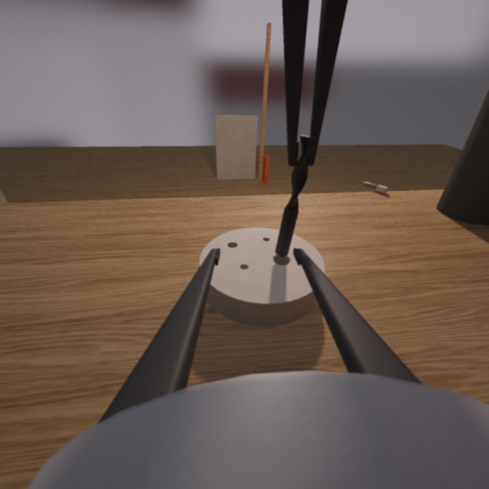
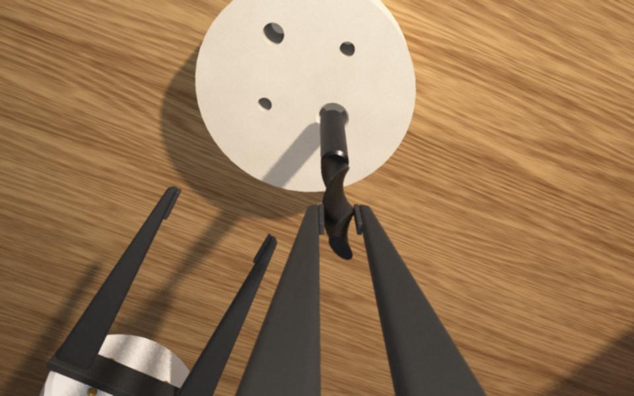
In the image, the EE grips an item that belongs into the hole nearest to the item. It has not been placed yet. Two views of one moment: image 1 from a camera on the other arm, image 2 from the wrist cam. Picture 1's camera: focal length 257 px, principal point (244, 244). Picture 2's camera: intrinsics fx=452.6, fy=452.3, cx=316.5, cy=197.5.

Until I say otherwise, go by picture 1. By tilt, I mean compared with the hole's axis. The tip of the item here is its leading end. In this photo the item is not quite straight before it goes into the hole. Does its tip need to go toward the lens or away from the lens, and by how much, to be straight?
Away from the lens, 2°

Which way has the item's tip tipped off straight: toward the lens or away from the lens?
Toward the lens, by 2°.

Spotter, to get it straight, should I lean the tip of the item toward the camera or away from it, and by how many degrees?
Away from the camera, 2°

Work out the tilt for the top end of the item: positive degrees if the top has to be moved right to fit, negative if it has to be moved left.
-5°

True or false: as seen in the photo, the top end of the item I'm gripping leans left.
False

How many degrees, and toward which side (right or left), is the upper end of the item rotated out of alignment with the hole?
5° to the right

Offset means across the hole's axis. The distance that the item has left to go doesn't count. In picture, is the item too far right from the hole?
No

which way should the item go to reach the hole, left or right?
right

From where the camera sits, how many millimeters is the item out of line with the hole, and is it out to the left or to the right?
1 mm, to the left

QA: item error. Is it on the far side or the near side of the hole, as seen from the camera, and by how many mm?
Far side, 1 mm

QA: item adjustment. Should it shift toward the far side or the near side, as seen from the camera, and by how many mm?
Near side, 1 mm
